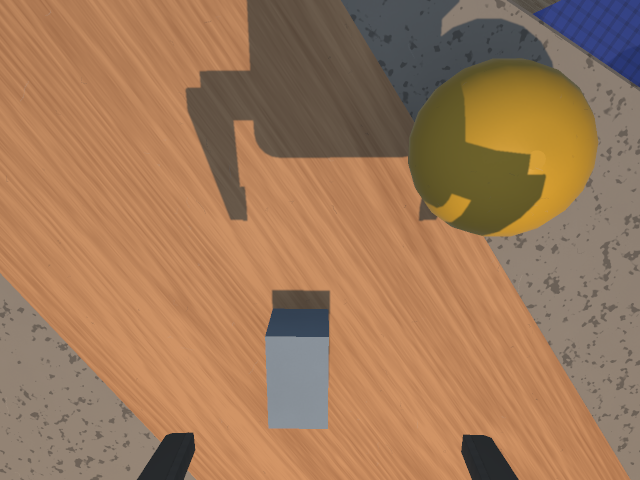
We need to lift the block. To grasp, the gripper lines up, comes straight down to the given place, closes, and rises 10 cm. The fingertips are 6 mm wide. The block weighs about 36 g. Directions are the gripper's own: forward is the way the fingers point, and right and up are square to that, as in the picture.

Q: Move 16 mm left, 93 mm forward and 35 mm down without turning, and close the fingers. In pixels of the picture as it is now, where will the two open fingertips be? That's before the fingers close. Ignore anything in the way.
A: [224, 363] and [369, 364]

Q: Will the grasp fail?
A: No

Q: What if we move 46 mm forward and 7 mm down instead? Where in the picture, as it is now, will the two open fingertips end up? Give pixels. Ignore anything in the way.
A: [231, 368] and [424, 369]

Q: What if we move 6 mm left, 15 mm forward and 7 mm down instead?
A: [191, 423] and [426, 425]

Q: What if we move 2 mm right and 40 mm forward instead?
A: [231, 360] and [433, 361]

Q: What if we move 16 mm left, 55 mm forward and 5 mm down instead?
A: [196, 350] and [378, 351]

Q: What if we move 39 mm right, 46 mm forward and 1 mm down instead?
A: [332, 354] and [528, 355]

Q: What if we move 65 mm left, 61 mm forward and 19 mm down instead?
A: [90, 371] and [262, 372]

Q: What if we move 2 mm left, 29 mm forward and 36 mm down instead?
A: [221, 464] and [423, 466]

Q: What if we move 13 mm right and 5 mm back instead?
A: [238, 453] and [517, 456]
